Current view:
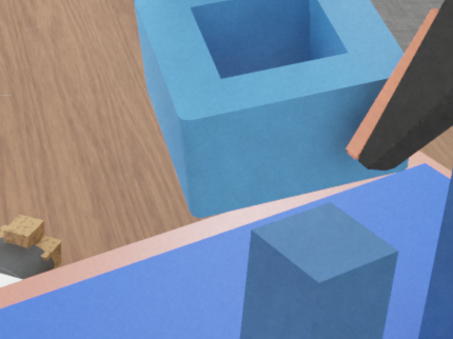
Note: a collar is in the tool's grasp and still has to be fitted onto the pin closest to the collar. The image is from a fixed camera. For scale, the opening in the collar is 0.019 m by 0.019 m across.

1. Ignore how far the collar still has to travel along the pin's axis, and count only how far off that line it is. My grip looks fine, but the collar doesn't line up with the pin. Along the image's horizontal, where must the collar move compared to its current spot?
To the right of it.
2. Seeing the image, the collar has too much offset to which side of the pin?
The left
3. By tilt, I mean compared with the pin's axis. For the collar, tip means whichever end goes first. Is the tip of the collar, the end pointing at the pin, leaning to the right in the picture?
Yes
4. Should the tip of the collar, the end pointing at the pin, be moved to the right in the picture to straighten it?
No
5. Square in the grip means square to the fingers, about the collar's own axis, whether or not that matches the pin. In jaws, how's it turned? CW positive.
+23°
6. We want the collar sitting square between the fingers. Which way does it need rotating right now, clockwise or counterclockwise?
It needs rotating counterclockwise, by 23°.
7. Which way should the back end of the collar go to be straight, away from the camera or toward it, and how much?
Away from the camera, 12 degrees.
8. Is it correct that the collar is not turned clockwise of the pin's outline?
No
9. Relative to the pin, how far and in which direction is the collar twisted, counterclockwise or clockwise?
It's twisted 22° clockwise.
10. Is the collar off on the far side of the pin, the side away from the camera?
No
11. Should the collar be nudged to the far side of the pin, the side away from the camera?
Yes
